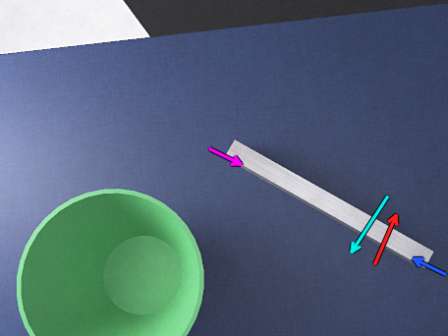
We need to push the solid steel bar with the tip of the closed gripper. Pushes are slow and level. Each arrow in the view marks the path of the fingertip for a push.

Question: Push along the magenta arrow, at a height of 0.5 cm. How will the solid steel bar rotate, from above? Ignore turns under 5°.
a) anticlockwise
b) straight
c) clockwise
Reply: b
